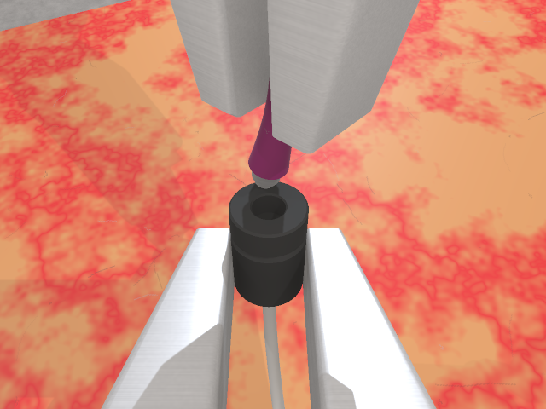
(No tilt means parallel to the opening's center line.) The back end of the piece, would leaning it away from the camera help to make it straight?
Yes
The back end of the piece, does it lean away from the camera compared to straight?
No
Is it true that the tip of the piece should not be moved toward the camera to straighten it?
No
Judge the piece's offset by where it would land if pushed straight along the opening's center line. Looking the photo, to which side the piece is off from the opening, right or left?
Left
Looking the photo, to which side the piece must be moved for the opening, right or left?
Right
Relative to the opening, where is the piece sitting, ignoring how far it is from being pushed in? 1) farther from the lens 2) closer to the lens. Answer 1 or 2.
1
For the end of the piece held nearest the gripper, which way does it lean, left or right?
right
